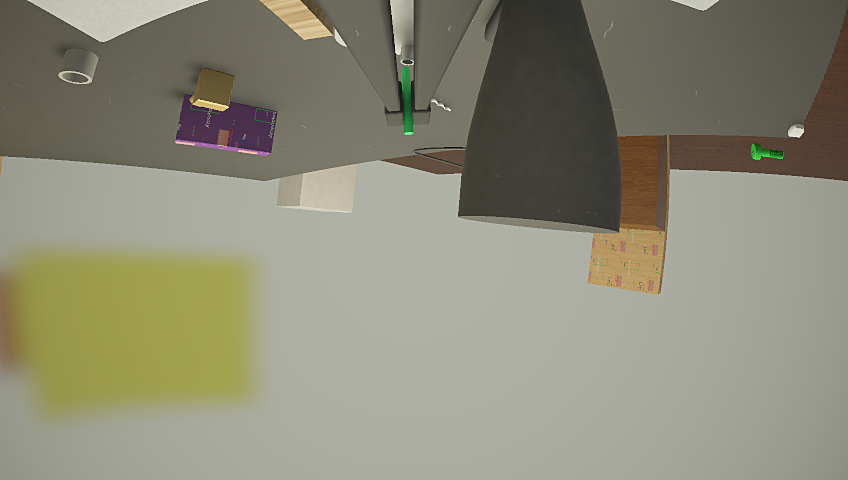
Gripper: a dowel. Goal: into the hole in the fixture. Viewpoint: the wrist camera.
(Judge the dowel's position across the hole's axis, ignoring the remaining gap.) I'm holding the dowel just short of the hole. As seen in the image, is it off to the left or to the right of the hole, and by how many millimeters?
To the left, 0.7 mm

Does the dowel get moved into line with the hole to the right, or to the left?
right

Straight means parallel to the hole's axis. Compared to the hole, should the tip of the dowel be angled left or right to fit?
Right.

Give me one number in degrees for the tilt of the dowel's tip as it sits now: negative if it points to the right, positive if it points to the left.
+8.4°
